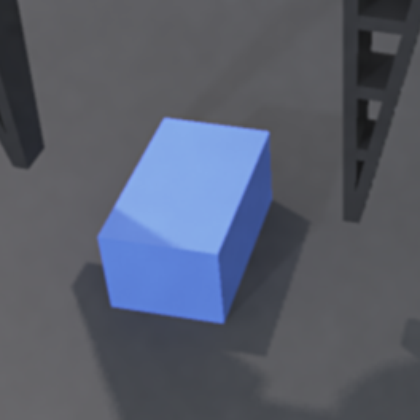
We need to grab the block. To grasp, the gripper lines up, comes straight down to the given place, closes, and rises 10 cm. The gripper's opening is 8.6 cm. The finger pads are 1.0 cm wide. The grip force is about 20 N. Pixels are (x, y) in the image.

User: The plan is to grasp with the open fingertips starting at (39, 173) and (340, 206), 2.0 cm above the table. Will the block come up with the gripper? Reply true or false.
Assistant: true
